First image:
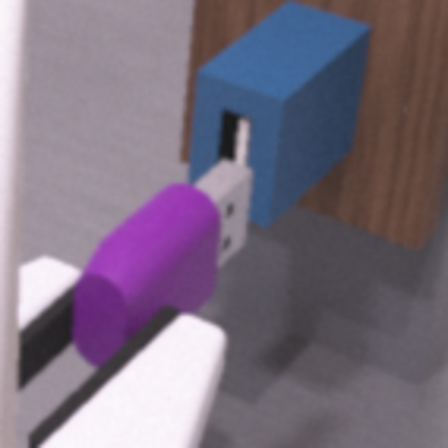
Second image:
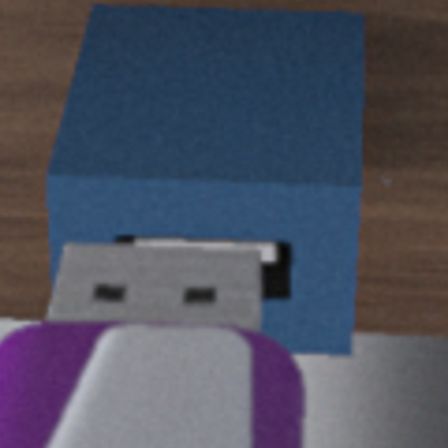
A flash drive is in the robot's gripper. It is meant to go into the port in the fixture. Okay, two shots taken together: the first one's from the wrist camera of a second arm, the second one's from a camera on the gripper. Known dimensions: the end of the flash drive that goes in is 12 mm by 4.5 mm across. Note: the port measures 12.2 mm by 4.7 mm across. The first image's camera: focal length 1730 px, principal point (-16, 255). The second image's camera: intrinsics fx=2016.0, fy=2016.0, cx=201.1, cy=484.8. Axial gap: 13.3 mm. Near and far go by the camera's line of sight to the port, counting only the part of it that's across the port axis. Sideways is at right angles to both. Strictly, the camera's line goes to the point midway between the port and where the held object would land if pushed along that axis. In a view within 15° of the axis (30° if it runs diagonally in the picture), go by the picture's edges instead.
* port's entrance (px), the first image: (233, 150)
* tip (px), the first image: (234, 201)
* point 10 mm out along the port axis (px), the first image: (197, 181)
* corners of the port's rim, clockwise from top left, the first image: (222, 108), (252, 118), (243, 192), (214, 181)
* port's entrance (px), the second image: (202, 268)
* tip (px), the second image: (163, 275)
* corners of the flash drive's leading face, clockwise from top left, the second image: (64, 241), (262, 246), (261, 310), (68, 303)
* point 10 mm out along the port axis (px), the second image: (191, 349)
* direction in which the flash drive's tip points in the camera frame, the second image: [0.07, -0.61, 0.79]
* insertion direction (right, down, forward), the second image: [0.07, -0.61, 0.79]
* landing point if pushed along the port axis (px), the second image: (181, 169)
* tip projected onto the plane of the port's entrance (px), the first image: (281, 159)
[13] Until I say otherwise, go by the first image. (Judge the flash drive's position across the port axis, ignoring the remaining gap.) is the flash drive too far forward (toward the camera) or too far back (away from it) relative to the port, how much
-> too far forward, 5.5 mm
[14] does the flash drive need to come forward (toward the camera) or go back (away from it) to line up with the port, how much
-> back, 5.5 mm
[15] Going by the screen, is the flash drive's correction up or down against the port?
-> The correction is up on the screen.
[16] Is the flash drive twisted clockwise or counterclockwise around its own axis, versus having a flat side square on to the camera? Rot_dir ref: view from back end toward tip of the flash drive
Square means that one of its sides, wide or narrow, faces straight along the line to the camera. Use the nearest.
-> counterclockwise
